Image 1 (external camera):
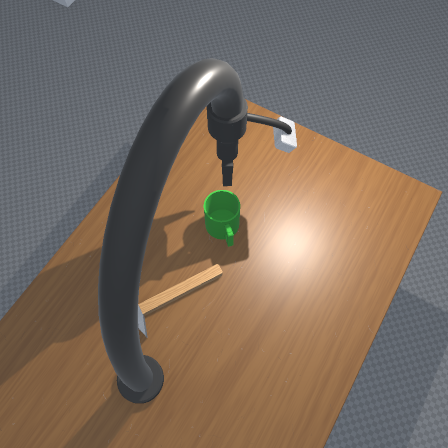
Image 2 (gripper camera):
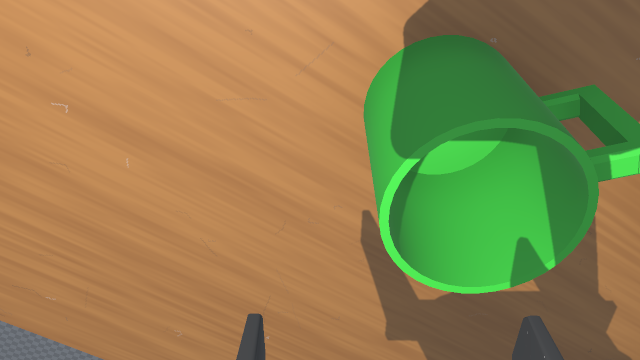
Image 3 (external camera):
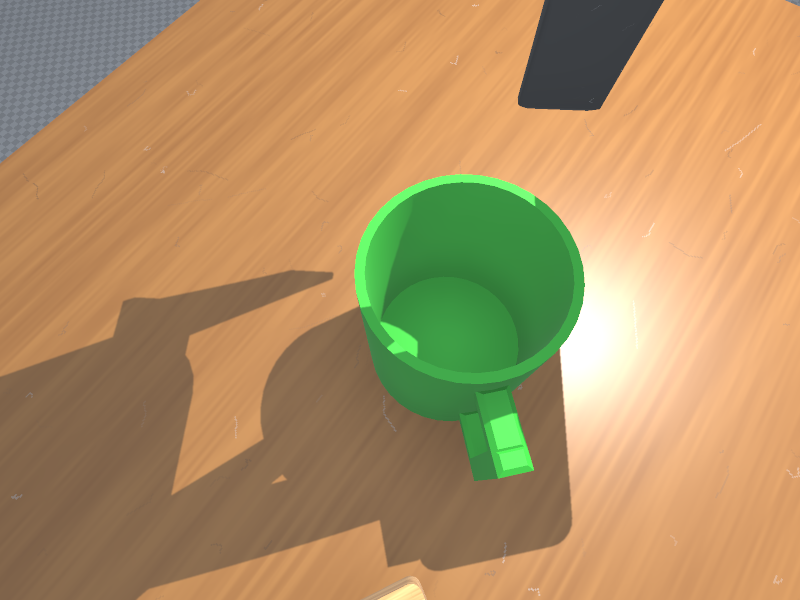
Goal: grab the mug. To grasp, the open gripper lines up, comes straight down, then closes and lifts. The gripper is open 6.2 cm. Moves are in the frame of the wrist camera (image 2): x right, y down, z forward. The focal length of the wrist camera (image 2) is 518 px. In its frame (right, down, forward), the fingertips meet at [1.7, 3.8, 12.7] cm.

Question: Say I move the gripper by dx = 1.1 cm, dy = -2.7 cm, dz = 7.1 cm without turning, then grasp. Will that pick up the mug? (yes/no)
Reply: yes

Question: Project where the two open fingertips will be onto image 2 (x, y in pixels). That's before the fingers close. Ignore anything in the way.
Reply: [312, 209] and [474, 210]

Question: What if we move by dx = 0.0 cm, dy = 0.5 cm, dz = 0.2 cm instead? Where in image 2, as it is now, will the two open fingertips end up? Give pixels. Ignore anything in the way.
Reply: [265, 351] and [513, 353]

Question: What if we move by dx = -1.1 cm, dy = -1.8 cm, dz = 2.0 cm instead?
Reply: [234, 251] and [452, 252]
